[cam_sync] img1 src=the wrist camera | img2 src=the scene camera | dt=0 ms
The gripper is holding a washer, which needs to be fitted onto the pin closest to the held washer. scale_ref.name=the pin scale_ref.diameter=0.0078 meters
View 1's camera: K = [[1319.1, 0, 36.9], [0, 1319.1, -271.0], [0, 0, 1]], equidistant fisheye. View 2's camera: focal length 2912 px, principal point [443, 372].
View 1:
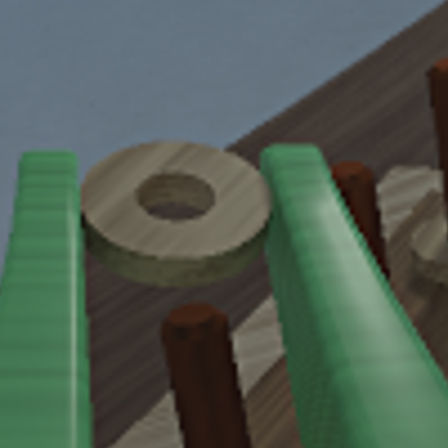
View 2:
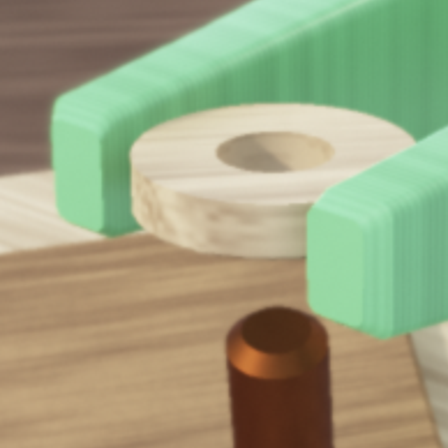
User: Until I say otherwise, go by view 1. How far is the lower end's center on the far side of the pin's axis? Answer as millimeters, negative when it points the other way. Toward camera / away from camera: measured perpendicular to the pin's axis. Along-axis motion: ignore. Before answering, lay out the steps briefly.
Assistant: View 1: lower end at [173, 226], pin at [191, 313]
View 2: lower end at [275, 207], pin at [276, 330]
Let g be the gap along the axis, d the offset away from view 1's camera, and s the offset to the right in view 1
s ≈ 0.0 mm
In view 1 it looks 9.8 mm out along the axis: 0.88 g + 0.48 d = 9.8
In view 2 it looks 8.8 mm out along the axis: 0.73 g - 0.48 d + 0.49 s = 8.8
Solving: g = 11.6 mm, d = -0.8 mm
Final answer: -0.8

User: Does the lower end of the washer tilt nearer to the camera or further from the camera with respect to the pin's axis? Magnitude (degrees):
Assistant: 16° further

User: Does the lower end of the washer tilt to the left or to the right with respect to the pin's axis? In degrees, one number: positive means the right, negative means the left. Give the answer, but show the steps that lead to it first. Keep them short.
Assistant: Lower end at [173, 226]
10 mm back along its center line: [178, 153]
If it were straight, that would be at [156, 143]
The difference has a component of 19.5 px to the right
At about 9.59 px/mm, that's 19.5 / 9.59 = 2.0 mm
Its rear end leans asin(2.0 / 10) = 12° that way, so its lower end points to the left
Final answer: -12
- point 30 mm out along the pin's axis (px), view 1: [141, 67]
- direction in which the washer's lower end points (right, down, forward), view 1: [0.00, 0.95, 0.31]
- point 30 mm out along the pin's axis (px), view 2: [255, 4]
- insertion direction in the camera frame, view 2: [0.01, 0.72, 0.70]
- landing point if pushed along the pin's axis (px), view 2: [283, 324]
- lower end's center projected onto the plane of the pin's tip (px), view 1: [191, 316]
